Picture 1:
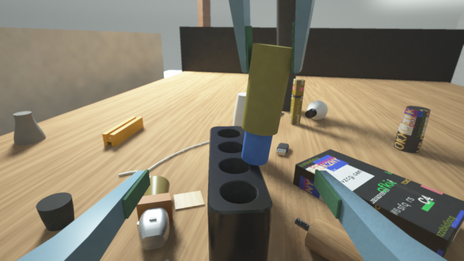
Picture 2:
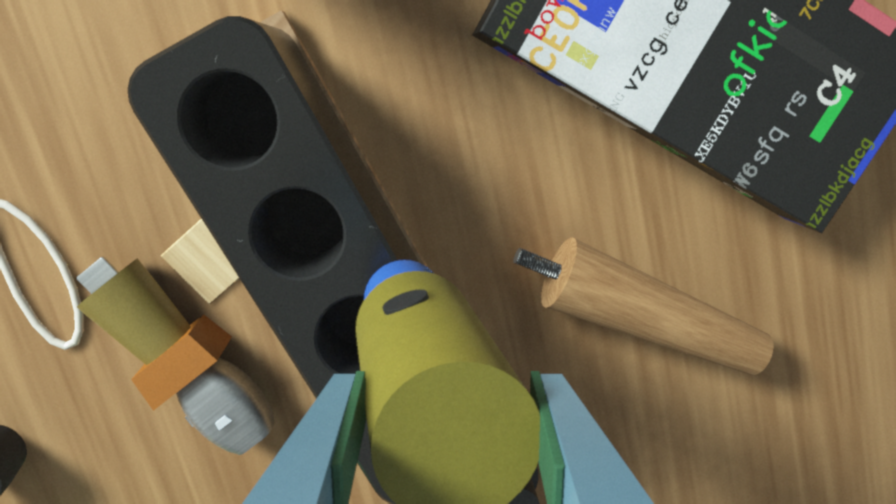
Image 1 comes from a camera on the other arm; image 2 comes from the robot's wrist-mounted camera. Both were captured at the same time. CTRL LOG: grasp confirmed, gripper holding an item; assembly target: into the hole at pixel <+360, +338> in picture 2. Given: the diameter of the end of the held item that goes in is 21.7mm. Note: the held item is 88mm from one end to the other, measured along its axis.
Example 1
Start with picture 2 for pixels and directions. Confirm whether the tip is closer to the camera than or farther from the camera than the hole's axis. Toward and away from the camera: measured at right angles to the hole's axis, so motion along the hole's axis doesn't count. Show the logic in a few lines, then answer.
Picture 2: tip at x=403, y=297, hole at x=360, y=338
Picture 1: tip at x=254, y=159, hole at x=234, y=165
Let g be the gap along the axis, d the offset away from picture 2's camera, and s the offset to the right in picture 2
s ≈ 11.1 mm
In picture 2 it looks -12.6 mm out along the axis: 0.35 g + 0.93 d - 0.07 s = -12.6
In picture 1 it looks 5.4 mm out along the axis: 0.87 g - 0.43 d - 0.23 s = 5.4
Solving: g = 2.4 mm, d = -13.6 mm
So: Closer

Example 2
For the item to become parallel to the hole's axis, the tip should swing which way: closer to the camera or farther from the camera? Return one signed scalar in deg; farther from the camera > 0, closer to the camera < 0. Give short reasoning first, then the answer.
Tip at x=403, y=297
50 mm back along its center line: x=427, y=361
If it were straight, that would be at x=405, y=369
The difference has a component of 8.3 px closer to the camera
At about 4.45 px/mm, that's 8.3 / 4.45 = 1.9 mm
Its tail end leans asin(1.9 / 50) = 2° that way, so its tip points farther from the camera
So: -2
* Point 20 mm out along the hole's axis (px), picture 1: x=235, y=142
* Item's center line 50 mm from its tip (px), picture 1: x=264, y=99
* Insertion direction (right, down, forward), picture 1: [-0.02, 0.93, 0.36]
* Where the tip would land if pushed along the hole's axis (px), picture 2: x=403, y=295
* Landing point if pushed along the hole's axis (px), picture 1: x=254, y=161

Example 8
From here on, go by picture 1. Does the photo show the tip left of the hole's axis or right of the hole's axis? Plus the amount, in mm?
Right, 15.8 mm

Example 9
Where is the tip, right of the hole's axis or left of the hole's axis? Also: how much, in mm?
Right, 15.8 mm
